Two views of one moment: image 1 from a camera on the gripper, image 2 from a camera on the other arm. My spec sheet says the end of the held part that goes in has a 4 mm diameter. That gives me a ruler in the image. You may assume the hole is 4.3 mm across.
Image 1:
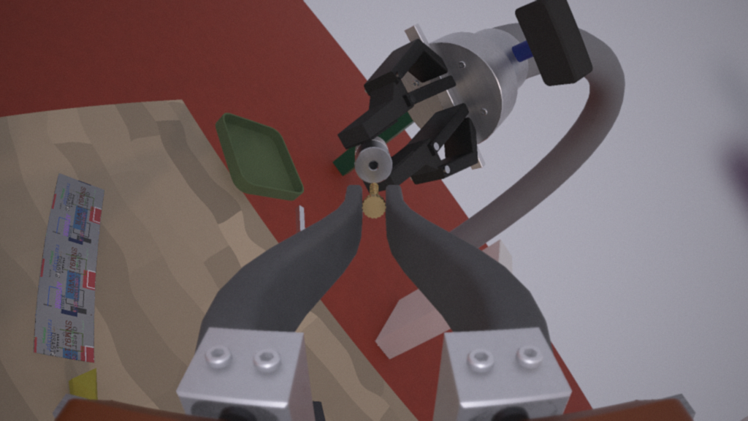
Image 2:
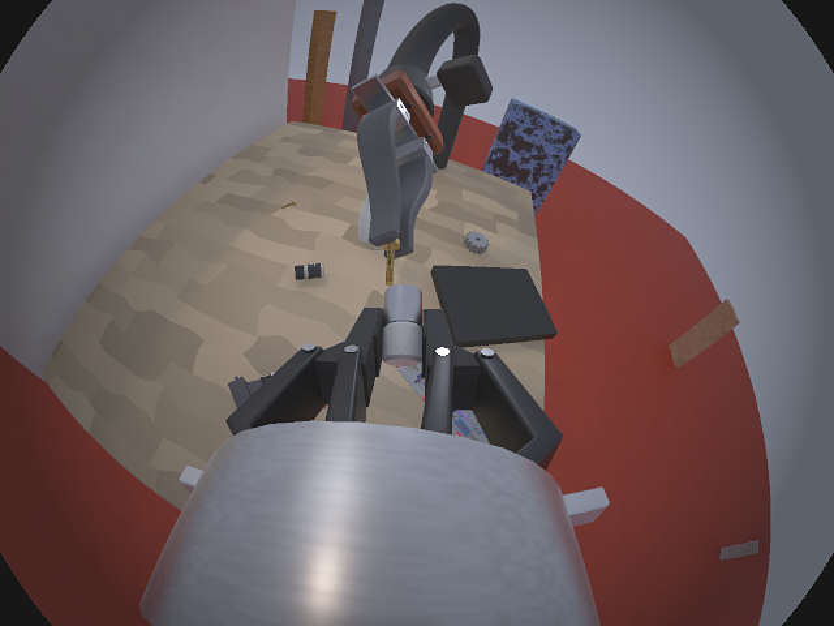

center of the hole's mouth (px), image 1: (373, 165)
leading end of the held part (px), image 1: (374, 186)
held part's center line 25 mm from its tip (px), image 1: (374, 205)
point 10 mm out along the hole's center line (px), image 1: (374, 171)
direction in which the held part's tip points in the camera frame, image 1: [0.00, -0.36, 0.93]
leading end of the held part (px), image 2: (389, 284)
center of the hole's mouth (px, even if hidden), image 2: (403, 292)
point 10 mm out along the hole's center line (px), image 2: (403, 274)
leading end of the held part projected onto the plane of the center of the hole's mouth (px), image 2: (388, 296)
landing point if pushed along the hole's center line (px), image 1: (373, 182)
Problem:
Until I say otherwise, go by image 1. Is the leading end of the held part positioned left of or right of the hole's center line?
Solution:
left
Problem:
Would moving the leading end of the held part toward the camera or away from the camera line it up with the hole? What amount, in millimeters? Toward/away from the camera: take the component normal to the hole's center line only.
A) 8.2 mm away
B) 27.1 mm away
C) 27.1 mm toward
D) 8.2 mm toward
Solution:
D
